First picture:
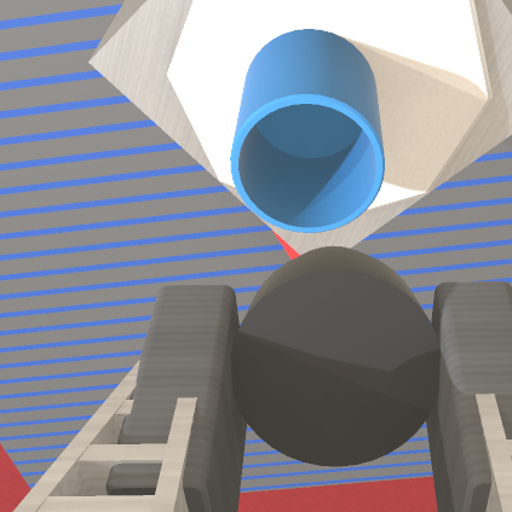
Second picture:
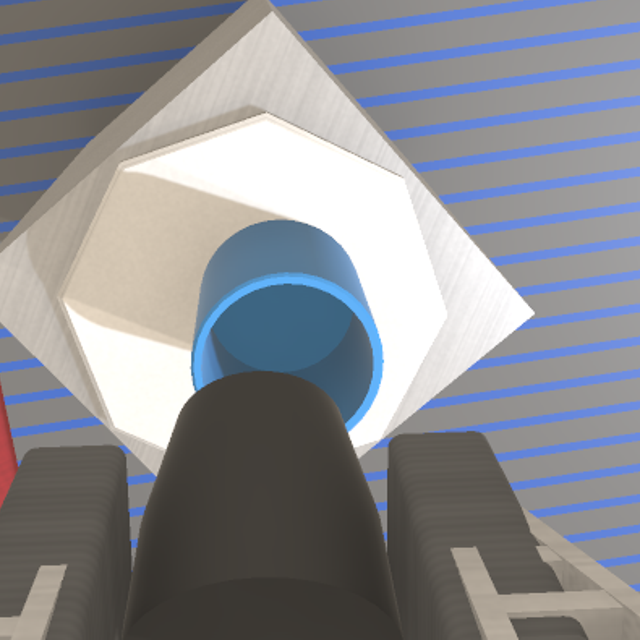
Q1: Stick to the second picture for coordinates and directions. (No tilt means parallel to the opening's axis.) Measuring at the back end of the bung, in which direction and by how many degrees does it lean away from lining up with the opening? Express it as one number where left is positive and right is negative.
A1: +1.6°

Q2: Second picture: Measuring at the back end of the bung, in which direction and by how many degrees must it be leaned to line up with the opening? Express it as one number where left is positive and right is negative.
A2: -1.6°

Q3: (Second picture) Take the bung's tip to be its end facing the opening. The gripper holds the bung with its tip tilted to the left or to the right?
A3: The tip is tilted to the right.

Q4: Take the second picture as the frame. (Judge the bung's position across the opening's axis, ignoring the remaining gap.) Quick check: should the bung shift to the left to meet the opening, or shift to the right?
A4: It should shift to the right.

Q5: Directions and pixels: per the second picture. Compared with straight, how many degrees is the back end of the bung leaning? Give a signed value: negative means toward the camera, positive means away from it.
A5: +21.9°

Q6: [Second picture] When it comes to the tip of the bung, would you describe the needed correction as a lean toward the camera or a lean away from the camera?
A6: Away

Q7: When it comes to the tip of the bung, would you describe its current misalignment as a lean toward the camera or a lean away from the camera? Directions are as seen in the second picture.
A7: Toward

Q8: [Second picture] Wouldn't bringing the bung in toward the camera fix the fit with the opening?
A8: No

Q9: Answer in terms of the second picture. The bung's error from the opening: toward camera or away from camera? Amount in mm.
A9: Toward camera, 5.2 mm.
